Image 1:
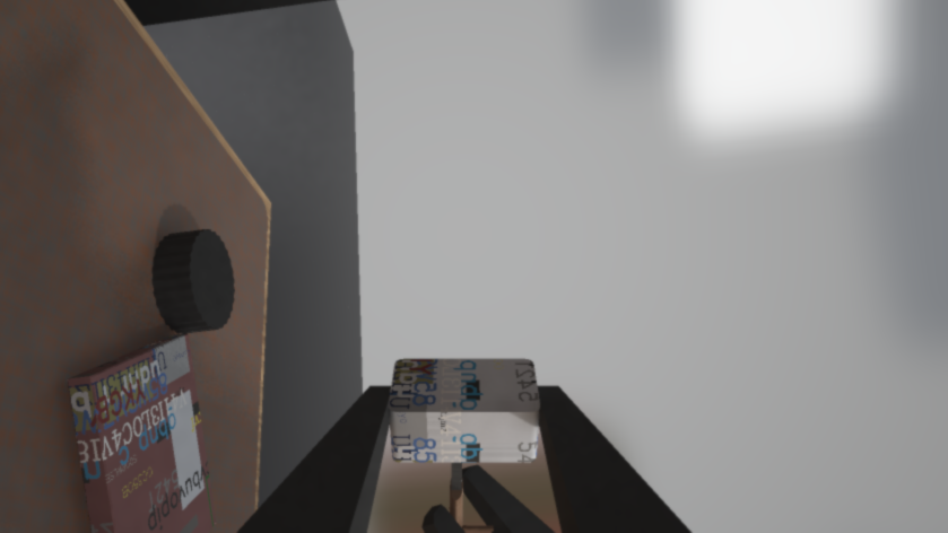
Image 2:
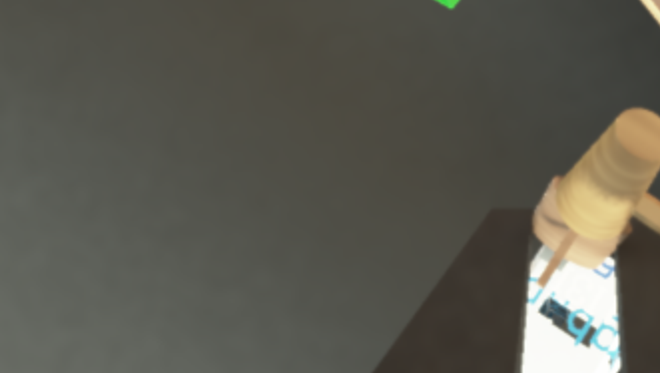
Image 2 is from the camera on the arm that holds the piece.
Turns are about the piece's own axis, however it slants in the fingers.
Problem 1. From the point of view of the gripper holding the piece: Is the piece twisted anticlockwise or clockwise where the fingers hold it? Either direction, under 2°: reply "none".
Clockwise

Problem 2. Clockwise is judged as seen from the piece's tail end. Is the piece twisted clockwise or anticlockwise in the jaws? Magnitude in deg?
Clockwise, 31°

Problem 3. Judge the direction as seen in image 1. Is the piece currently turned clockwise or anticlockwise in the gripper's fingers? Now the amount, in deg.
Anticlockwise, 31°
